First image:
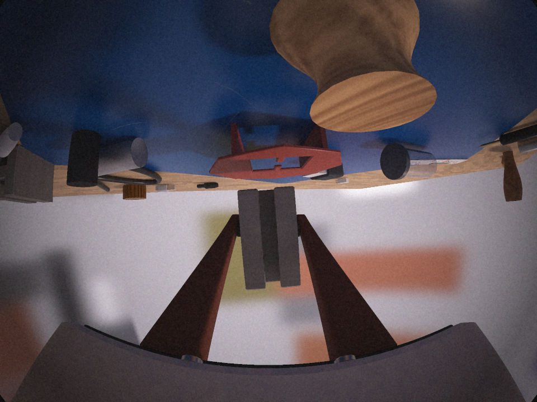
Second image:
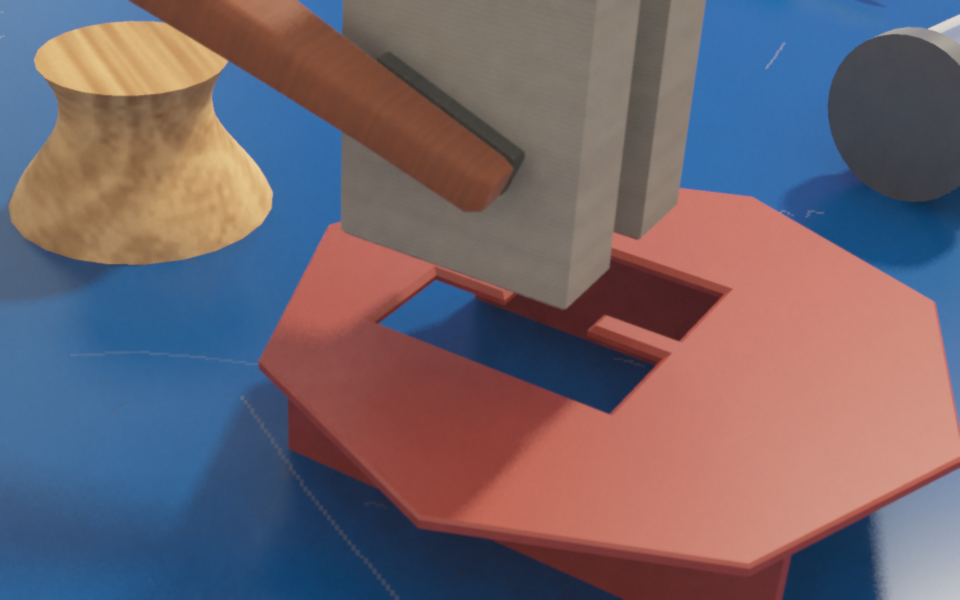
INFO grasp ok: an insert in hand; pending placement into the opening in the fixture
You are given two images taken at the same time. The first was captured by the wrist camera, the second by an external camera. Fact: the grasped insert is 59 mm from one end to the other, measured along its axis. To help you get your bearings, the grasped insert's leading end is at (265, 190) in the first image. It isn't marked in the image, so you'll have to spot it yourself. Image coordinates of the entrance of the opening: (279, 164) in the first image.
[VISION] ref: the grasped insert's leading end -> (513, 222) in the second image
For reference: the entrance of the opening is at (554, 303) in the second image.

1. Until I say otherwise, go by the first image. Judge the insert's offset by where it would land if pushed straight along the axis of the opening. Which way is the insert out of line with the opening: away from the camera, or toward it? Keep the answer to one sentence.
It is out of line toward the camera.

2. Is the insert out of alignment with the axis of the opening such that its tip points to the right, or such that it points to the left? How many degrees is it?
0.0°

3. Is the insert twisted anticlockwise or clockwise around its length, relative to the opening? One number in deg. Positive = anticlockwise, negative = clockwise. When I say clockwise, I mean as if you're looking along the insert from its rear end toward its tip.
1.1

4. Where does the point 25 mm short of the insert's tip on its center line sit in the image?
(268, 229)

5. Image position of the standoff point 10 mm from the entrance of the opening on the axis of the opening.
(280, 179)

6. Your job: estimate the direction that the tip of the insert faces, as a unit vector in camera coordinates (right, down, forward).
[-0.07, -1.00, 0.05]

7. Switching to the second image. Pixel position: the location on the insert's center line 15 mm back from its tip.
(521, 116)

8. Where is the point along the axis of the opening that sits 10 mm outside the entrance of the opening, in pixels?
(560, 241)

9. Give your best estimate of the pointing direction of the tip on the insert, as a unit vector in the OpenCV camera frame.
[-0.05, 0.85, 0.53]

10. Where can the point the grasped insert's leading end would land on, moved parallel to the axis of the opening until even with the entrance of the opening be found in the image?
(505, 329)

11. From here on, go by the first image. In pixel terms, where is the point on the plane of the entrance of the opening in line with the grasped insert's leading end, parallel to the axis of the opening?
(264, 165)
